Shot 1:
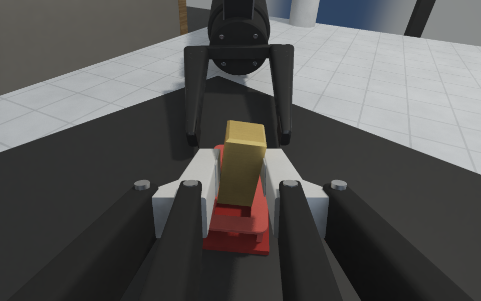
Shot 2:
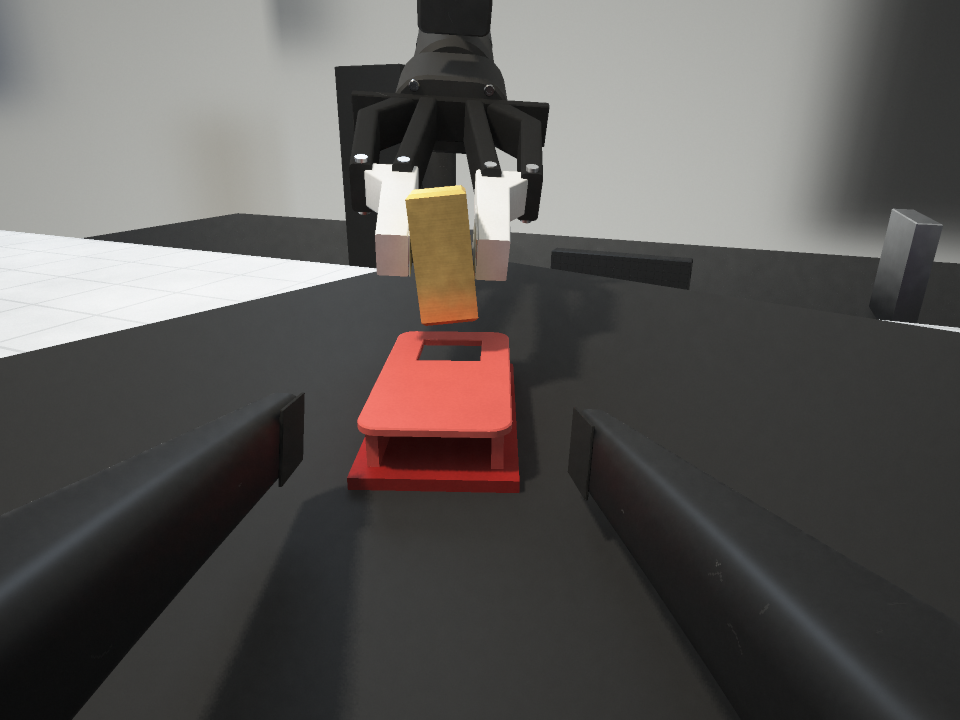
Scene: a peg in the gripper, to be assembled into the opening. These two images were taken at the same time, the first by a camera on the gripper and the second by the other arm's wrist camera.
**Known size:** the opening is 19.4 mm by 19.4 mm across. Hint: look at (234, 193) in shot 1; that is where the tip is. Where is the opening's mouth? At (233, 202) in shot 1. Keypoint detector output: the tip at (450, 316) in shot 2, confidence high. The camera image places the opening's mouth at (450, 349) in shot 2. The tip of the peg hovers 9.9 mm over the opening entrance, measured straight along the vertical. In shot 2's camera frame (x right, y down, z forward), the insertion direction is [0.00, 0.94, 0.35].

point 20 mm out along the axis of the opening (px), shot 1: (235, 174)
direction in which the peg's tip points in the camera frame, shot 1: [-0.15, 0.80, 0.58]
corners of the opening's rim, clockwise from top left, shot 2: (424, 339), (482, 340), (480, 360), (416, 359)
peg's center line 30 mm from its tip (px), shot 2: (439, 221)
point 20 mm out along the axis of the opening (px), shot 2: (449, 288)
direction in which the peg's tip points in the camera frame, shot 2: [0.09, 0.93, 0.35]
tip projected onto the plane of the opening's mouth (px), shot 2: (451, 345)
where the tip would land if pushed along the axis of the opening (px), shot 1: (233, 206)
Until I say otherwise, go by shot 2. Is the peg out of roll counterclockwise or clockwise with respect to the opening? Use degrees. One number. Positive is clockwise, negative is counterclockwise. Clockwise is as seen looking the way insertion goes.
-3.9
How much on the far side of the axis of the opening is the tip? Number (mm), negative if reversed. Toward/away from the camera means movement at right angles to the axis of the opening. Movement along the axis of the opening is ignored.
3.6
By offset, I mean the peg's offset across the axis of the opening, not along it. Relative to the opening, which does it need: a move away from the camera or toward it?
toward
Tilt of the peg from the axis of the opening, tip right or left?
right
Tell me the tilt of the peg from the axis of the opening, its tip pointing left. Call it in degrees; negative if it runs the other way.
-5.5
